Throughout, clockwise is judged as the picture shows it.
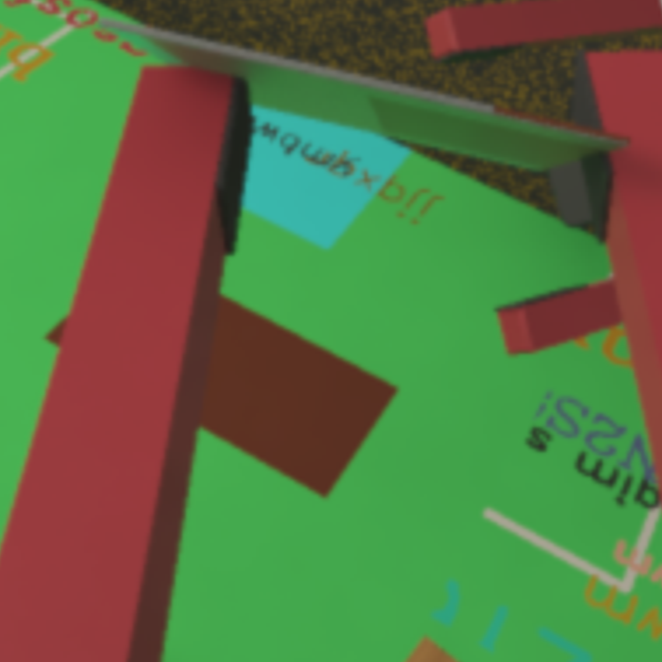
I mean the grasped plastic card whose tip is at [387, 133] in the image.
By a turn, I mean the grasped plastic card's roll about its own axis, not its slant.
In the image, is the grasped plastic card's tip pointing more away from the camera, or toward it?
Away

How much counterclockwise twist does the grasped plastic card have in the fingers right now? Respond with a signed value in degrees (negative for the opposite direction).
-15

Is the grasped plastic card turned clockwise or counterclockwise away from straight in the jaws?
Clockwise
